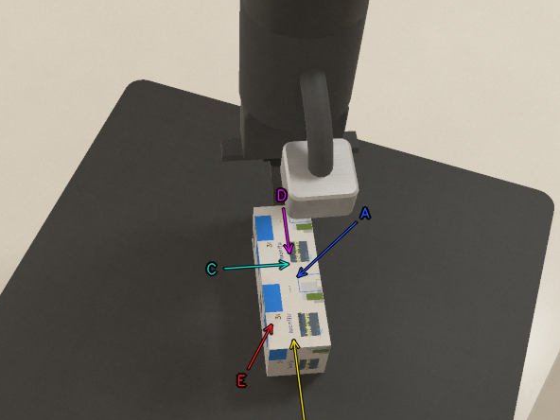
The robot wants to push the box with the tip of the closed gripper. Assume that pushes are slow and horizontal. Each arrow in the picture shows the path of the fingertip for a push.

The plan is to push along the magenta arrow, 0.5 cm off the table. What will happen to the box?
It slides along with almost no turn.
